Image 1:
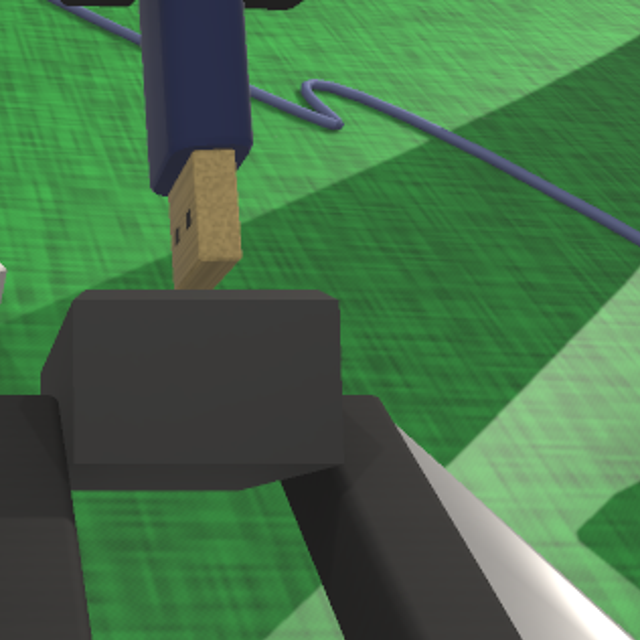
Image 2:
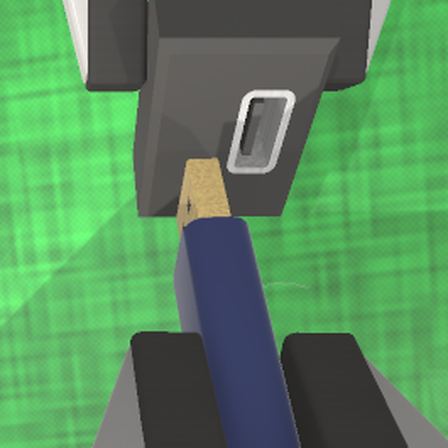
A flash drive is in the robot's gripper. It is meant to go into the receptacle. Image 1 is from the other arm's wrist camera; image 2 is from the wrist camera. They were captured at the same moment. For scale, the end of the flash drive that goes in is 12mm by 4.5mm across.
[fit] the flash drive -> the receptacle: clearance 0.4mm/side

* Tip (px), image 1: [206, 277]
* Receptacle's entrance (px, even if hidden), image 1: [130, 324]
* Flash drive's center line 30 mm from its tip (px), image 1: [189, 17]
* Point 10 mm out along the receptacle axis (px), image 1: [129, 231]
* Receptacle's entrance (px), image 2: [259, 133]
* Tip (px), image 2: [196, 189]
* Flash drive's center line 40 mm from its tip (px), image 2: [243, 426]
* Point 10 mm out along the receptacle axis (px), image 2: [269, 182]
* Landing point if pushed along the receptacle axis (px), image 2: [191, 158]
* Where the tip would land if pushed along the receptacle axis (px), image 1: [207, 335]
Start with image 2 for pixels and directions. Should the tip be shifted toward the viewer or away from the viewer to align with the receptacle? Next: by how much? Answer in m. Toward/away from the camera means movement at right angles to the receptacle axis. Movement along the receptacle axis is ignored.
Toward, 0.0015 m
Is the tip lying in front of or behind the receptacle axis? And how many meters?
Behind, 0.0015 m
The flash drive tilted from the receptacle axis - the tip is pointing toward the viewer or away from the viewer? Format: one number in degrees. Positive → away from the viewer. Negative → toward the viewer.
-1.2
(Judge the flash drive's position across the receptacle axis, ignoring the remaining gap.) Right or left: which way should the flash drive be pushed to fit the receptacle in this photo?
It should be pushed to the right.
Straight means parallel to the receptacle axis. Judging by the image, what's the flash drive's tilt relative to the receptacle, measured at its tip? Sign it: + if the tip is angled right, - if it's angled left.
-2.3°
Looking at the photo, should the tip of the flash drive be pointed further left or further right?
It should be pointed further right.
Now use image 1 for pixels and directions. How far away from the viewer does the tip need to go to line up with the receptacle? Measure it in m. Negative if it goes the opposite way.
-0.0065
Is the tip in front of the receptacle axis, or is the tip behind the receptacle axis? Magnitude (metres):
Behind, 0.0065 m
